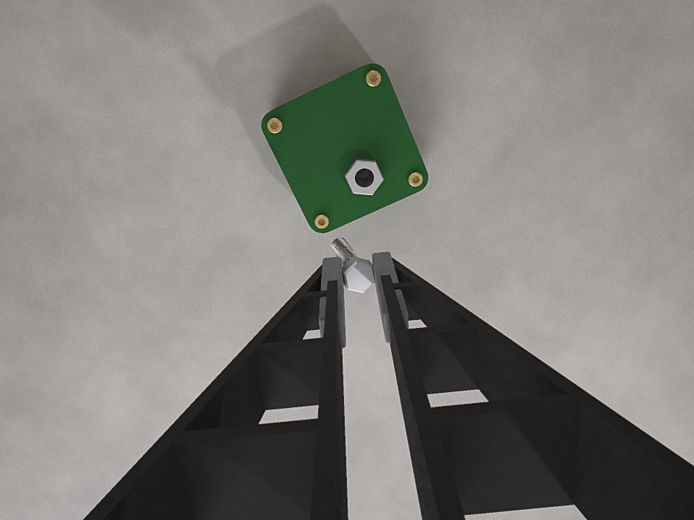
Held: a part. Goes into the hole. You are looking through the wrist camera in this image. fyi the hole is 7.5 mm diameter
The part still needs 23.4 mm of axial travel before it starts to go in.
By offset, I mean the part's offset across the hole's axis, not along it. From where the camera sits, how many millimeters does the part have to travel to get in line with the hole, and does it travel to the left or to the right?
10 mm, to the right

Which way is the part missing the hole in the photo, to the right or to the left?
It's missing it to the left.

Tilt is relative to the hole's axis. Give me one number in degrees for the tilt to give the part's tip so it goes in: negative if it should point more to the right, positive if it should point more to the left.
-10°

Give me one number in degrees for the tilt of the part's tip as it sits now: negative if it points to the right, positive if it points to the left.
+10°

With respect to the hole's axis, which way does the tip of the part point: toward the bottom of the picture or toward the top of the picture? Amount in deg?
0 degrees

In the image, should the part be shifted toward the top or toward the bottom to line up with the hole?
Toward the top

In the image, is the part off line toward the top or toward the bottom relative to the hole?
Toward the bottom
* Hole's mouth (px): [364, 178]
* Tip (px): [339, 244]
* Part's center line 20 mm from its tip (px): [350, 262]
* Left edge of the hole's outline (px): [354, 178]
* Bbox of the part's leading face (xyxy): [331, 237, 347, 252]
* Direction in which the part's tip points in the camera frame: [-0.20, -0.31, 0.93]
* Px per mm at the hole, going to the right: 2.6
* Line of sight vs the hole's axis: 11 degrees
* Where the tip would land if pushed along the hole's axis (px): [338, 226]
